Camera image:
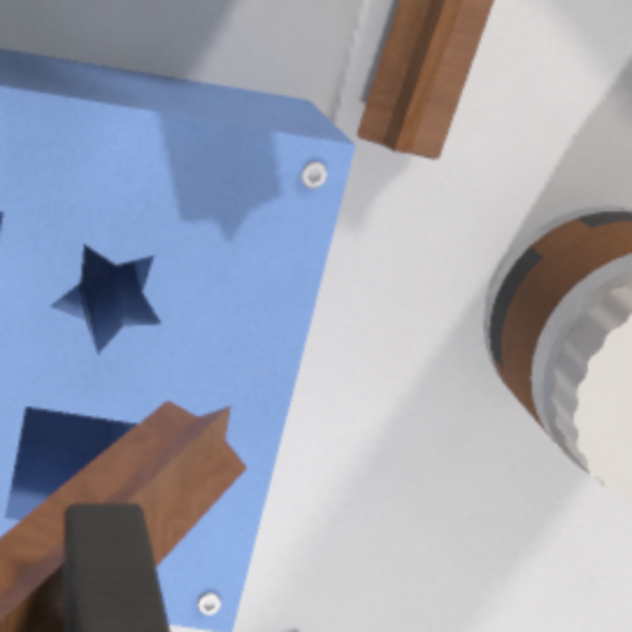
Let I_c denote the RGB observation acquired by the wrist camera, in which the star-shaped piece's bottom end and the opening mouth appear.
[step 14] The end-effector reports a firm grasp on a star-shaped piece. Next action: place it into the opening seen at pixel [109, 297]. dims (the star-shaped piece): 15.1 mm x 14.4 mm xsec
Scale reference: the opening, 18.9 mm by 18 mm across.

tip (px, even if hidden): [198, 445]
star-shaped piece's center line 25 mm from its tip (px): [148, 492]
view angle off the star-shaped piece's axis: 21 degrees
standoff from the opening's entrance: 41.6 mm
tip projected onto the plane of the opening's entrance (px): [169, 360]
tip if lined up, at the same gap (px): [129, 374]
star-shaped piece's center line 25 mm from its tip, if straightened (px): [219, 509]

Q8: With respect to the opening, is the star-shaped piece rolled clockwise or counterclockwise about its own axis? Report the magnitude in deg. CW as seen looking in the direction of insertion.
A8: counterclockwise, 10 degrees

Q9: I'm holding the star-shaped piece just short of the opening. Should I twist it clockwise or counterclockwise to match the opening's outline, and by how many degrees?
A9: Clockwise, 10 degrees.

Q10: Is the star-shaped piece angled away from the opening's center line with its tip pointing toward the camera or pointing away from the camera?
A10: away

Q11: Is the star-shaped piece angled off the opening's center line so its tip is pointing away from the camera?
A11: yes

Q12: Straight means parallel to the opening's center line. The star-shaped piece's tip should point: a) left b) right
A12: a

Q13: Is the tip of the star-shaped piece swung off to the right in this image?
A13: Yes.

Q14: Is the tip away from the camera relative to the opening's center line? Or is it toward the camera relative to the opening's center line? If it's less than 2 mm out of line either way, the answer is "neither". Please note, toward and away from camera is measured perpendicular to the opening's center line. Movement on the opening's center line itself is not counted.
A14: away
